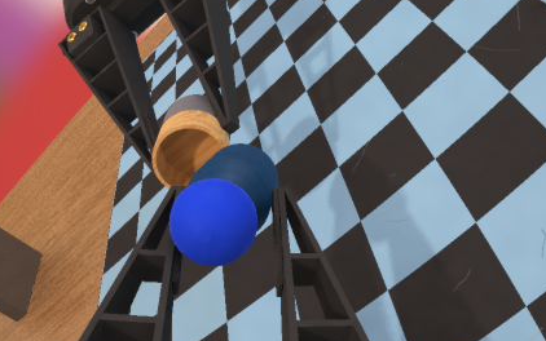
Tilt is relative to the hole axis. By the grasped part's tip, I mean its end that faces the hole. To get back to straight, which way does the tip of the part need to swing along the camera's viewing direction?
Toward the camera

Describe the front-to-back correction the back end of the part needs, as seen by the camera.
Leaning away from the camera

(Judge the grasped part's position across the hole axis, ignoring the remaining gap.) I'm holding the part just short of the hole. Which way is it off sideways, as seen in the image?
Right.

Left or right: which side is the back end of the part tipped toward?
Left

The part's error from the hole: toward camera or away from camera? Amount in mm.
Toward camera, 2 mm.

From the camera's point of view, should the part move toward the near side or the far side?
Toward the far side.
